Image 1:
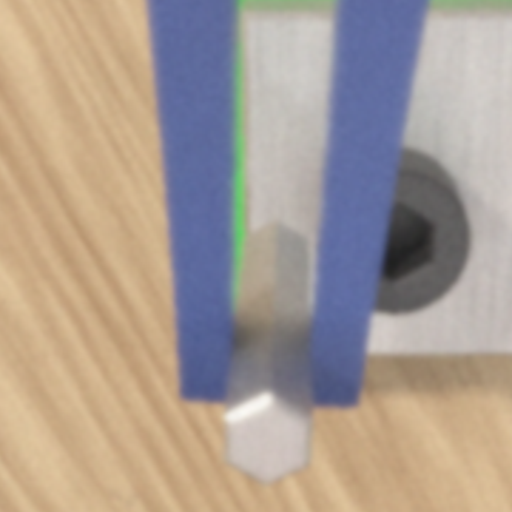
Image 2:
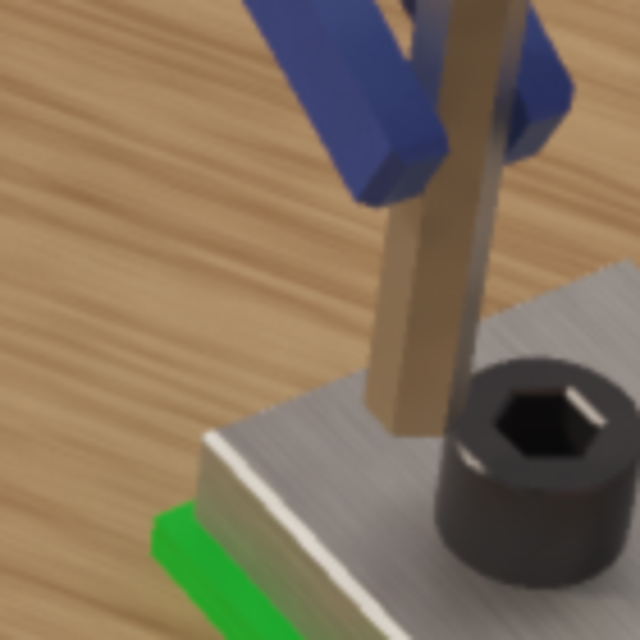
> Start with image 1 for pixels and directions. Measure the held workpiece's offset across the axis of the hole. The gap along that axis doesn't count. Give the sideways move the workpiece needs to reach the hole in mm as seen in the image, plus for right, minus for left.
+15 mm
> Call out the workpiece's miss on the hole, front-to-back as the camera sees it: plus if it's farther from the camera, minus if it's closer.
-3 mm
